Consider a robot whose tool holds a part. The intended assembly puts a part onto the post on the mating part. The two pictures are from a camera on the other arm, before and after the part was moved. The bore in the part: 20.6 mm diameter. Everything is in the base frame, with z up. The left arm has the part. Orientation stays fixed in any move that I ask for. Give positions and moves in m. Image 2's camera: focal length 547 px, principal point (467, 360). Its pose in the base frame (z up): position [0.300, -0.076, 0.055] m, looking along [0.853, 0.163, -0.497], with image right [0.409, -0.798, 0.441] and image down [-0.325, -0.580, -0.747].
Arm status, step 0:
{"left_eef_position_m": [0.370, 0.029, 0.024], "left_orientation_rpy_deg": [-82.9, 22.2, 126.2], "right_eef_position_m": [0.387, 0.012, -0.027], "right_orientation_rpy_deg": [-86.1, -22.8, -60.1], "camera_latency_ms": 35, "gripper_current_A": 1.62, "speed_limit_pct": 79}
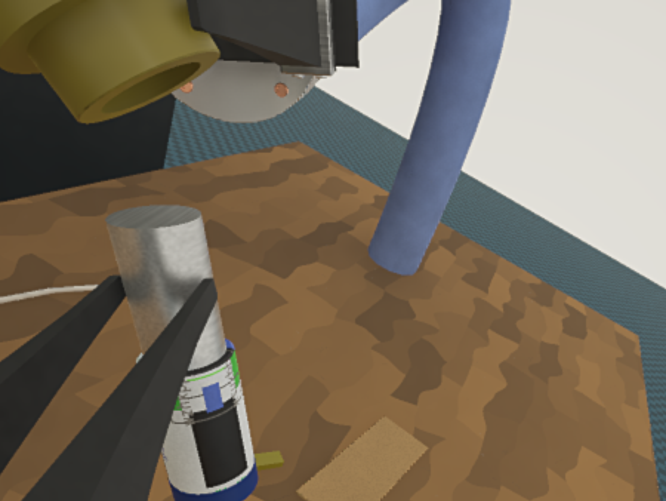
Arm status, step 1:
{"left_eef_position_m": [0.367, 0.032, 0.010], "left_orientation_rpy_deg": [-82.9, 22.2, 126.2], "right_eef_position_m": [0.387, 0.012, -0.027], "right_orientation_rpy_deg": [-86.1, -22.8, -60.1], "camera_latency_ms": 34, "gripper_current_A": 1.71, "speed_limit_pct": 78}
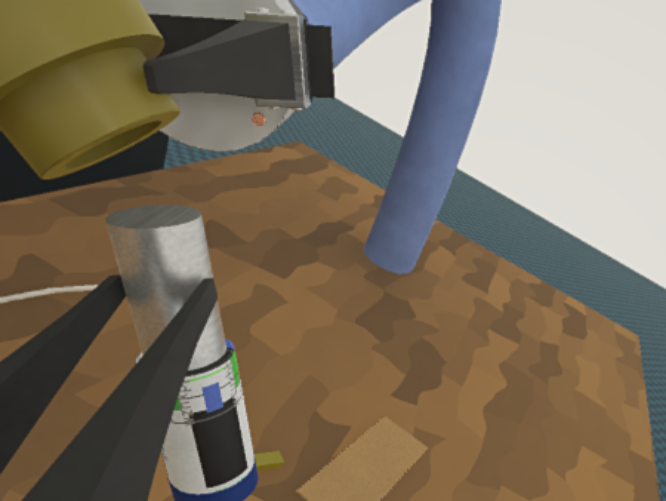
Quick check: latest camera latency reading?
34 ms
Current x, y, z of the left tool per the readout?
[0.367, 0.032, 0.010]
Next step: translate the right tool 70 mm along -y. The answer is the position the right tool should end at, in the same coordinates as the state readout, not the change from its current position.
[0.387, -0.058, -0.027]
